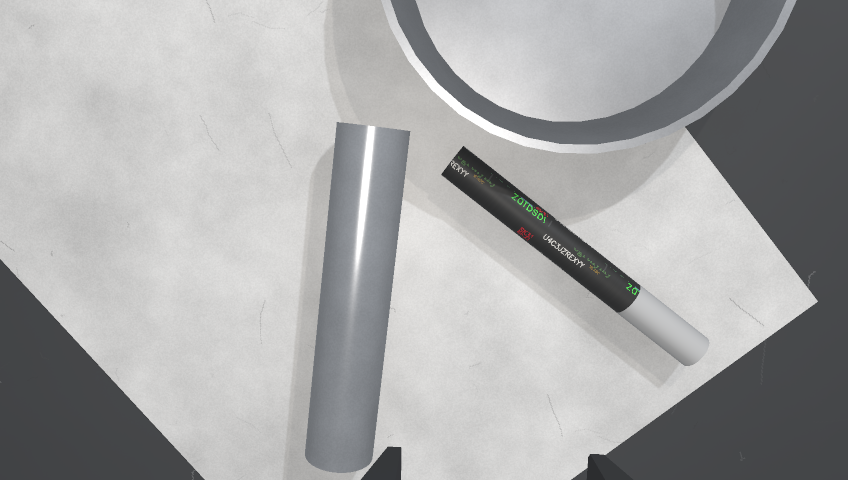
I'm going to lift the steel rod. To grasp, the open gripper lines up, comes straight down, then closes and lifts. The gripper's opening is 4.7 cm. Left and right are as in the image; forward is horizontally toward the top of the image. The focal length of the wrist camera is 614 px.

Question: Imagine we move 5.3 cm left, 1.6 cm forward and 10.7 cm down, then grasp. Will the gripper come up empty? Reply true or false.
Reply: true

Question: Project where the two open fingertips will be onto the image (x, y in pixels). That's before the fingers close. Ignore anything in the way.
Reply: [294, 302] and [404, 306]

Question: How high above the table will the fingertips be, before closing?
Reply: 2.7 cm
